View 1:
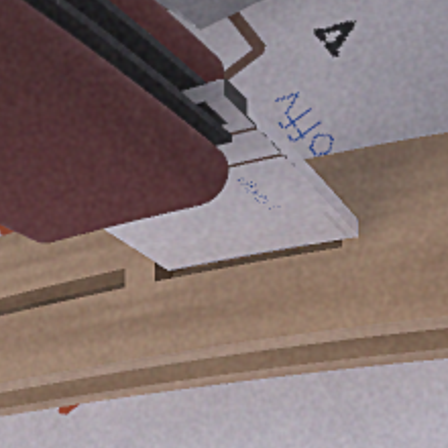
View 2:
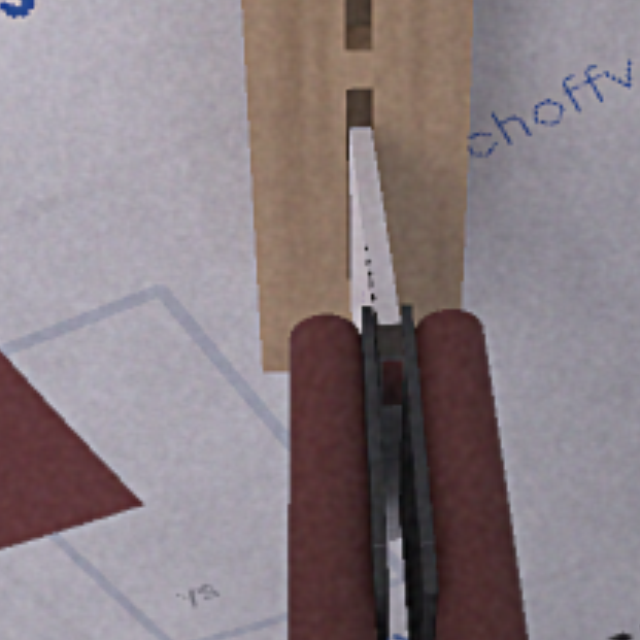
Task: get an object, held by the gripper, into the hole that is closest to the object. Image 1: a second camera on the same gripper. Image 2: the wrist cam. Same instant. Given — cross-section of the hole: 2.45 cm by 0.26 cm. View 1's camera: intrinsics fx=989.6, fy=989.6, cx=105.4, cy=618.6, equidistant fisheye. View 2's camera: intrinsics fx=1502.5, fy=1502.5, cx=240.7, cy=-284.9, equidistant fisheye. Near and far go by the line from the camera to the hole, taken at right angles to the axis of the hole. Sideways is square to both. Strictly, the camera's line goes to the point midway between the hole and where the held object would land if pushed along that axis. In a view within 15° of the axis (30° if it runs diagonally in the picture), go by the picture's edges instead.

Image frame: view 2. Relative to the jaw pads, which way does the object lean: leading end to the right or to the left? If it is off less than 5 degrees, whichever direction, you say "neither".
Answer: neither
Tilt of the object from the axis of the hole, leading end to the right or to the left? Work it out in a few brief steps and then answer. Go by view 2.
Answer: Leading end at (360, 221)
30 mm back along its center line: (388, 439)
If it were straight, that would be at (373, 438)
The difference has a component of 14.8 px to the right
At about 11.88 px/mm, that's 14.8 / 11.88 = 1.2 mm
Its rear end leans asin(1.2 / 30) = 2° that way, so its leading end points to the left
=> Left
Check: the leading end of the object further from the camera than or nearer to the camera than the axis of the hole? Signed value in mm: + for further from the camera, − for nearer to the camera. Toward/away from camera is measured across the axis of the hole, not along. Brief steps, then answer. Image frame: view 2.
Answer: View 2: leading end at (360, 221), hole at (360, 188)
View 1: leading end at (260, 245), hole at (244, 253)
Let g be the gap along the axis, d the offset away from view 2's camera, and s the offset to the right in view 2
s ≈ -0.2 mm
In view 2 it looks 3.3 mm out along the axis: 0.62 g + 0.79 d = 3.3
In view 1 it looks -1.0 mm out along the axis: 0.54 g - 0.6 d + 0.58 s = -1.0
Solving: g = 1.6 mm, d = 2.9 mm
=> 2.9
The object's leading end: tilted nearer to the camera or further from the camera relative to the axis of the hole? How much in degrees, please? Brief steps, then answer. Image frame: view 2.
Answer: If it were straight, the object would be seen about 39° from end-on
It's seen about 40° from end-on
Its rear end leans 40 - 39 = 1° further from the camera, so its leading end points nearer to the camera
=> 1 degree nearer
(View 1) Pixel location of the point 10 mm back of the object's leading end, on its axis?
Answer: (220, 212)
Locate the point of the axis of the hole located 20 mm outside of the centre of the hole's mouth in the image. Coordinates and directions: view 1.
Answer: (154, 193)
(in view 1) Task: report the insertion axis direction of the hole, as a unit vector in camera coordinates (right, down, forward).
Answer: [0.56, 0.00, 0.83]
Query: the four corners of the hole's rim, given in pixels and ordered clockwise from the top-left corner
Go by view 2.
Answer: (345, 89), (373, 88), (373, 278), (348, 279)
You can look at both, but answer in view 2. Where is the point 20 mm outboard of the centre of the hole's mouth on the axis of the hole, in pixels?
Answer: (369, 323)
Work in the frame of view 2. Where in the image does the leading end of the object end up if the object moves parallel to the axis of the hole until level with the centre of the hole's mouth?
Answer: (360, 211)
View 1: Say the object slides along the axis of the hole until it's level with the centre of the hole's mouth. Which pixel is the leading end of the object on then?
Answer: (266, 250)
